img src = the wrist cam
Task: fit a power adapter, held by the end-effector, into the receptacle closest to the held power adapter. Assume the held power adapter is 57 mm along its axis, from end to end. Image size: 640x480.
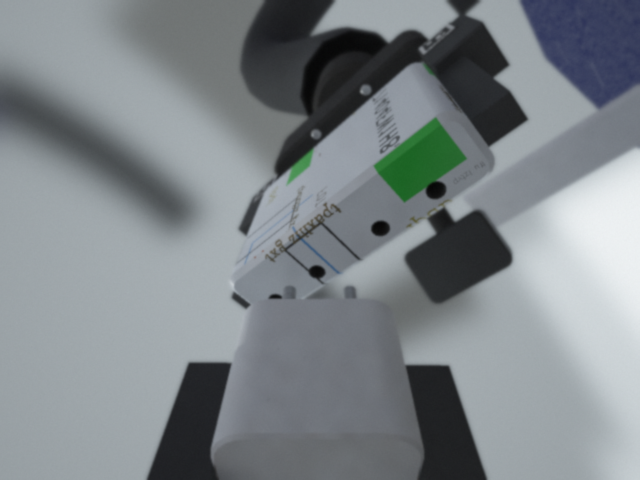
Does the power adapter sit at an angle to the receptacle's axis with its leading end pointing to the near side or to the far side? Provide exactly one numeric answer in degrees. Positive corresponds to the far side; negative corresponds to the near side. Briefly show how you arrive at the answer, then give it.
If it were straight, the power adapter would be seen about 41° from end-on
It's seen about 40° from end-on
Its back end leans 41 - 40 = 1° to the near side, so its leading end points to the far side
So: 1

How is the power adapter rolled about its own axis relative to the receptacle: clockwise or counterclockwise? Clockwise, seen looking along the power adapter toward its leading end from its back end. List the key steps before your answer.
Across its leading end, its midline runs from [283, 289] to [356, 289]
Matched to the receptacle, that would run from [293, 308] to [347, 270]
So it's rolled about 42° clockwise
So: Clockwise

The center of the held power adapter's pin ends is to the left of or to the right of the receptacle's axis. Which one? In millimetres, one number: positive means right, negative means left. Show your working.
Leading end at [319, 289], receptacle at [296, 286]
Gap along the axis ≈ 3.6 mm
Pushed straight in, it lands at [320, 282]
Its miss has a component of 23.5 px right
Scale that way ≈ 3.05 px/mm
Offset = 23.5 / 3.05 = 7.7 mm
So: 7.7

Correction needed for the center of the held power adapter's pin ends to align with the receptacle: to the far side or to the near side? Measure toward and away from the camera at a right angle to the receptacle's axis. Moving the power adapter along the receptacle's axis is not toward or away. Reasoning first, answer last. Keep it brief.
Leading end at [319, 289], receptacle at [296, 286]
Gap along the axis ≈ 3.6 mm
Pushed straight in, it lands at [320, 282]
Its miss has a component of 7.6 px to the near side
Scale that way ≈ 2.32 px/mm
Offset = 7.6 / 2.32 = 3.3 mm
So: Far side

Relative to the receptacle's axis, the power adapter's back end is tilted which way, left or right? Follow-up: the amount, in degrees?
Right, 4°

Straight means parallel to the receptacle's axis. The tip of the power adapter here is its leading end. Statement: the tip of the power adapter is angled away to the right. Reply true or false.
false

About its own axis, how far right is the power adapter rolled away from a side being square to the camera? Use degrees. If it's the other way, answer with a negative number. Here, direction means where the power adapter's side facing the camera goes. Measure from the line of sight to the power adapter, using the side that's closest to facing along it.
-1

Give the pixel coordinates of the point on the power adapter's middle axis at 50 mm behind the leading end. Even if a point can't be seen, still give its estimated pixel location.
[317, 441]

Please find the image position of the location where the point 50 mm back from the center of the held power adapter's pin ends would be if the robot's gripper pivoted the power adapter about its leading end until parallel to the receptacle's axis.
[302, 444]
